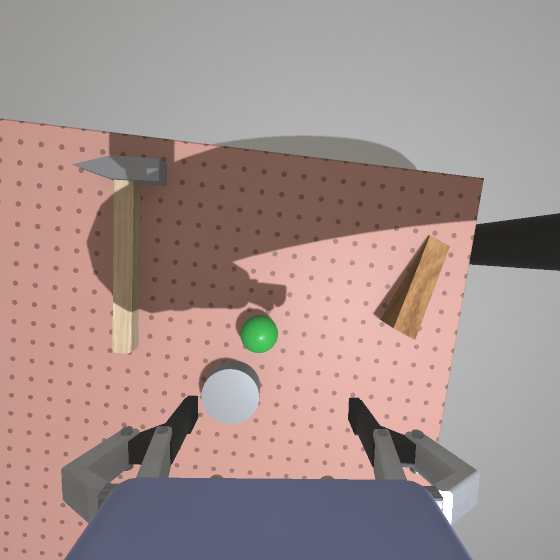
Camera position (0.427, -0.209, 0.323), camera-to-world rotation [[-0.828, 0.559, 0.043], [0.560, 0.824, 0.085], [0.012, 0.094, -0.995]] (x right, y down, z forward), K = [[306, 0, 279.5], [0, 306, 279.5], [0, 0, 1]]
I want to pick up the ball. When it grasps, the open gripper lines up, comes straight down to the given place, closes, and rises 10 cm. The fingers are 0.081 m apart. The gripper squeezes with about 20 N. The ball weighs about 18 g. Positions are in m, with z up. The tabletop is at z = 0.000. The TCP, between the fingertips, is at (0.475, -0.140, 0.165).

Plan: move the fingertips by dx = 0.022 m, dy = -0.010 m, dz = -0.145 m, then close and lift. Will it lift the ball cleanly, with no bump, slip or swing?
Yes.

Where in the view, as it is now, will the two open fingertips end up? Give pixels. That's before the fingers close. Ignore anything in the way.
(211, 338) and (291, 339)
